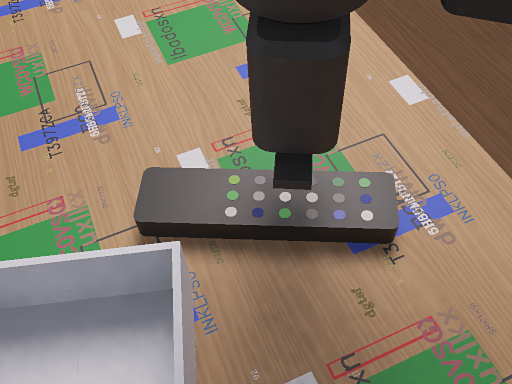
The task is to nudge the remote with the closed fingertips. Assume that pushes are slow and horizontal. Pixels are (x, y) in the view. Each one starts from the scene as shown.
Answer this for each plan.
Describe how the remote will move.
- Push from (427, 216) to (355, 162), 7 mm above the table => It slides, and turns counterclockwise by about 15° (seen from above).
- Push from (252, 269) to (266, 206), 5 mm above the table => It slides along with almost no turn.
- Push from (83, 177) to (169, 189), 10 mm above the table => It slides along with almost no turn.
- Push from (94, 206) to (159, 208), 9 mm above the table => It slides along with almost no turn.
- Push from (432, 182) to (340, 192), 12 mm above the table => It slides along with almost no turn.
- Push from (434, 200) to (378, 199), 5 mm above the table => It slides along with almost no turn.
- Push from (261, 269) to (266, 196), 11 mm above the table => It slides along with almost no turn.
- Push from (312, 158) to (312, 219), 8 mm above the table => It slides, and turns clockwise by about 20° (seen from above).
